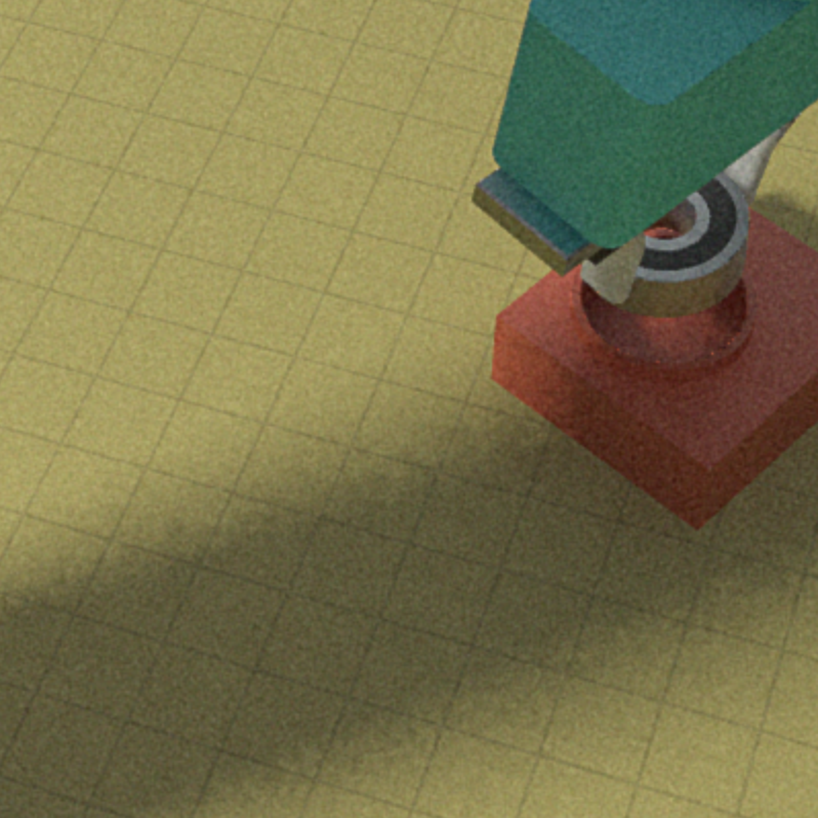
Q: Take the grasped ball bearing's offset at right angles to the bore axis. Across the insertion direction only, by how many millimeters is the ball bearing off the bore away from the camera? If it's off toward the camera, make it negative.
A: +1.3 mm

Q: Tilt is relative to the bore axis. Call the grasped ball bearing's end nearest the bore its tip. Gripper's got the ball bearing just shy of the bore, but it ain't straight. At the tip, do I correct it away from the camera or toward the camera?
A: Toward

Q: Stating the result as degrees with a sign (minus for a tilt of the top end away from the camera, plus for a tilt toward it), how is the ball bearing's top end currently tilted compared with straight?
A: +2°

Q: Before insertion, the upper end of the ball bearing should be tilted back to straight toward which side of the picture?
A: Right

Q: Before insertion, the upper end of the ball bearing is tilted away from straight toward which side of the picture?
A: Left

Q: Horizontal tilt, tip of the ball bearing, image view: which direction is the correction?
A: Left

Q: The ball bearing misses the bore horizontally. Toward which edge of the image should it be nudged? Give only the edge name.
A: right

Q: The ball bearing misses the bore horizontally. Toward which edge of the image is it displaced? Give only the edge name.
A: left

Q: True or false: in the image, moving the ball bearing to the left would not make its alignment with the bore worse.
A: False
